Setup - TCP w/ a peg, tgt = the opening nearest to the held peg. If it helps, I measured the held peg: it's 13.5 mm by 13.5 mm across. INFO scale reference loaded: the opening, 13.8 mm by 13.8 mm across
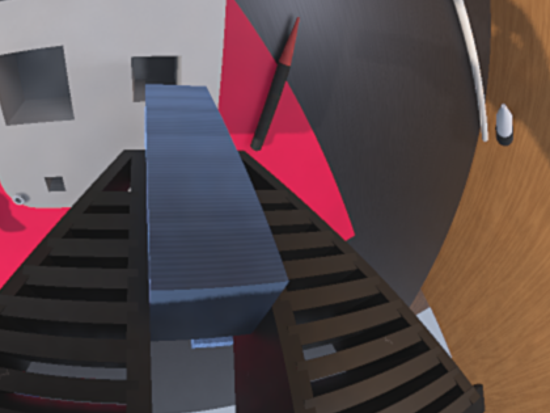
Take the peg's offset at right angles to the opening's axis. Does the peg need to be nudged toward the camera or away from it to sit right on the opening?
Toward it

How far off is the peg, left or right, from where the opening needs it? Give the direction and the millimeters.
3 mm right
